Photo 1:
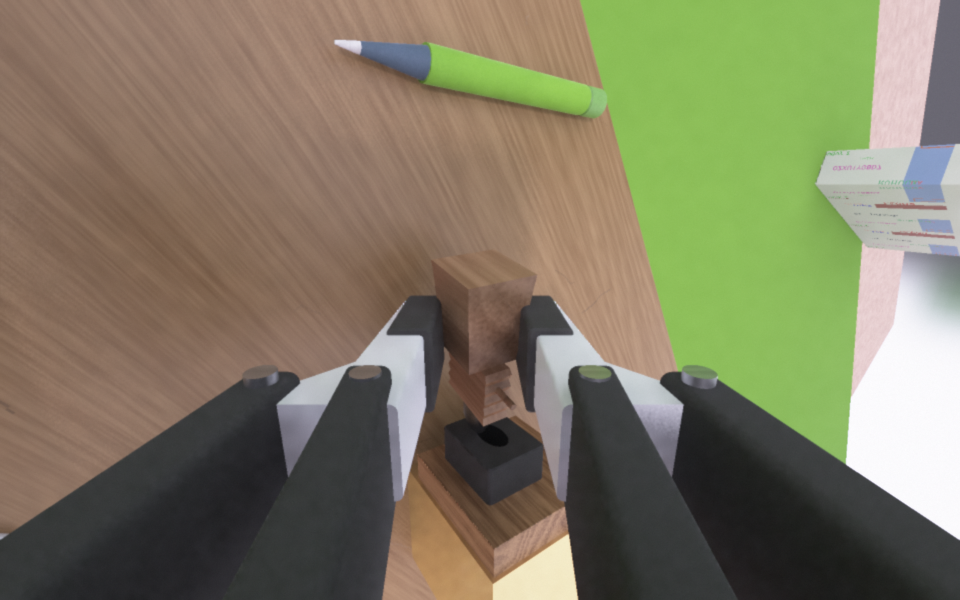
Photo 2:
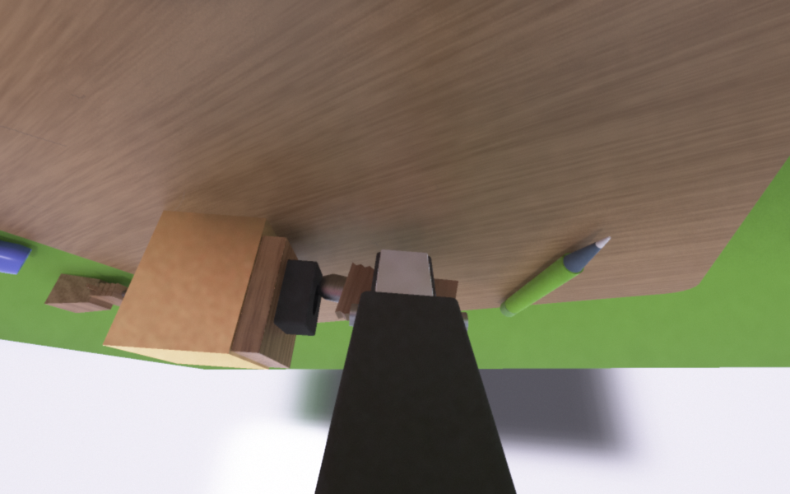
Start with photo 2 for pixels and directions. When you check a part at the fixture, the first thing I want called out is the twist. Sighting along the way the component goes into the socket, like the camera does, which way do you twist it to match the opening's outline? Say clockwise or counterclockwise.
counterclockwise

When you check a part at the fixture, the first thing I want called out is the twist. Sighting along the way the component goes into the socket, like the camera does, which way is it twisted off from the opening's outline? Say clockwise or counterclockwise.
clockwise

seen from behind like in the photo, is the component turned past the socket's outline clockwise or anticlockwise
clockwise

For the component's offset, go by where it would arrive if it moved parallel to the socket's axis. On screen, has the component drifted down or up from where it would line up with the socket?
Up

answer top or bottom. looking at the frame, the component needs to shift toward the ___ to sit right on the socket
bottom

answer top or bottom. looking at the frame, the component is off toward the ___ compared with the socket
top

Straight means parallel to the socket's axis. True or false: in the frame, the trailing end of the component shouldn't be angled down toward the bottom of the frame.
True

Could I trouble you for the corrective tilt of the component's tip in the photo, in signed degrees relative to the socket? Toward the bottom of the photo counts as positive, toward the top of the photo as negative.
+9°

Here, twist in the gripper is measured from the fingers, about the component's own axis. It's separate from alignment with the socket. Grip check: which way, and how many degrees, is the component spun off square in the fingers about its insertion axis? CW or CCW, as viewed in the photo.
CCW 30°

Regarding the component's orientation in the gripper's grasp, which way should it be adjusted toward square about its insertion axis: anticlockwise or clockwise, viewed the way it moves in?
Clockwise

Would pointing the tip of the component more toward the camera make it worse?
No

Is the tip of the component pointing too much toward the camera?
No
